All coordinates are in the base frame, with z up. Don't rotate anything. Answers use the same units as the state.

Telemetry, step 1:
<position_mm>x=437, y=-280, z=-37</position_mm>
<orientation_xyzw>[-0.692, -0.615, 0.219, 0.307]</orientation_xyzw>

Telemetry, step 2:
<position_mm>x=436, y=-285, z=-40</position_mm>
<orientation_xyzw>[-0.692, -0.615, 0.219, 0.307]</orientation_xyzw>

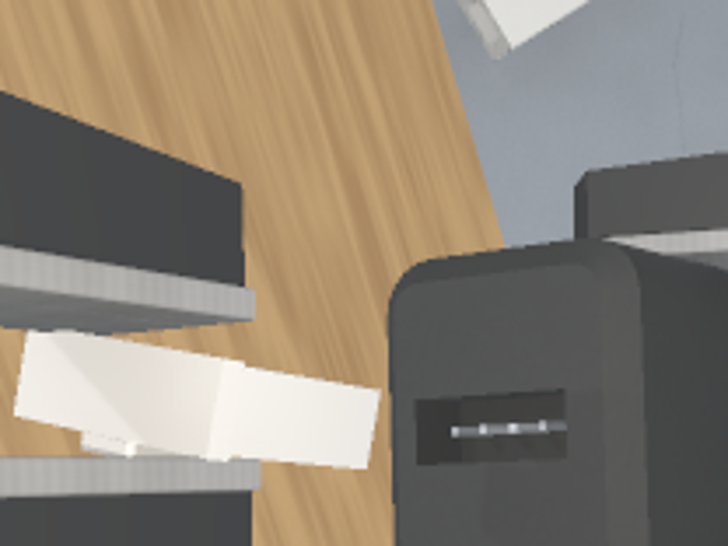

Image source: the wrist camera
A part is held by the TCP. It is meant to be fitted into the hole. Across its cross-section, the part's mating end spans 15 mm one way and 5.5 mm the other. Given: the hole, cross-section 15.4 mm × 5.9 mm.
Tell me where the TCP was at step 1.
x=437, y=-280, z=-37
